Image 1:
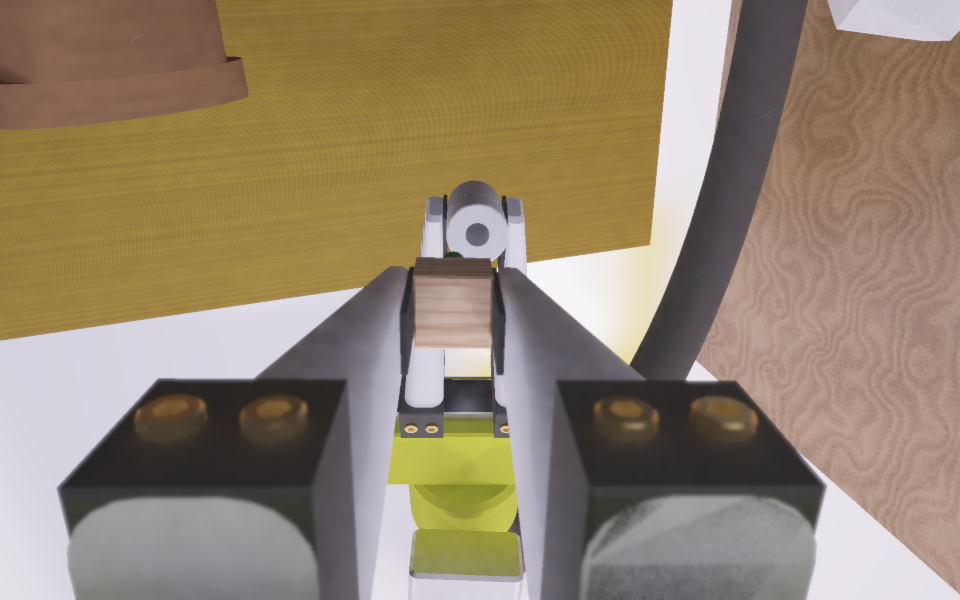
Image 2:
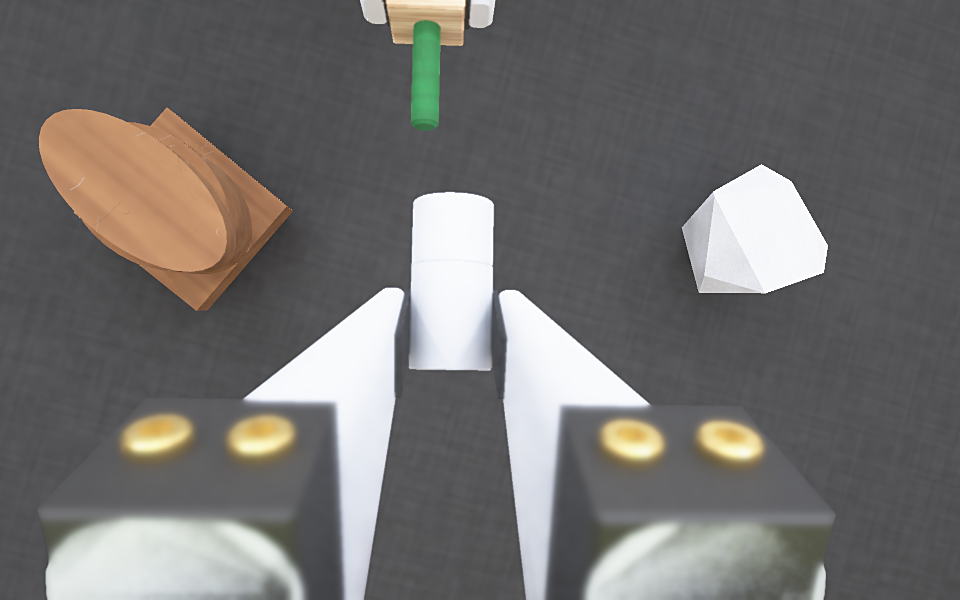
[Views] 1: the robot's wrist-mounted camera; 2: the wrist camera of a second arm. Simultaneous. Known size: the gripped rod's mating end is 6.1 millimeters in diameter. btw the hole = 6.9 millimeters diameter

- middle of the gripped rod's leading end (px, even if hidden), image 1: (453, 261)
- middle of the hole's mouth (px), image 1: (477, 234)
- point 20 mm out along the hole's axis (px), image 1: (479, 255)
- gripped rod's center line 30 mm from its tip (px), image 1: (453, 302)
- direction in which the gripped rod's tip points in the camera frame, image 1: [-0.03, -0.35, 0.94]
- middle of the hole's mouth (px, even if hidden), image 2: (453, 203)
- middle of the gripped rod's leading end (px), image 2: (424, 127)
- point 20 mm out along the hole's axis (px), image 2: (455, 116)
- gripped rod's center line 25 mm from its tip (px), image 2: (427, 19)
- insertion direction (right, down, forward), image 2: [-0.02, 0.99, -0.11]
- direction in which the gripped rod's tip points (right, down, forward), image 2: [-0.02, 0.99, -0.11]
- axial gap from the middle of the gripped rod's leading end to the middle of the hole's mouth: 16.1 mm
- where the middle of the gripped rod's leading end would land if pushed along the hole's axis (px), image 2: (422, 198)
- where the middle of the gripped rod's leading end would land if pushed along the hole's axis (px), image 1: (453, 244)
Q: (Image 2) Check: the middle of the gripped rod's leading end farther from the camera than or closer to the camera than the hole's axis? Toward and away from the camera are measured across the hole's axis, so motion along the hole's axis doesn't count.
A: closer
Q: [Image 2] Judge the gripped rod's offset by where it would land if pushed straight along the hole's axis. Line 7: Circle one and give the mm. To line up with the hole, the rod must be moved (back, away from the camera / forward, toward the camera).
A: Back, away from the camera, 2.9 mm
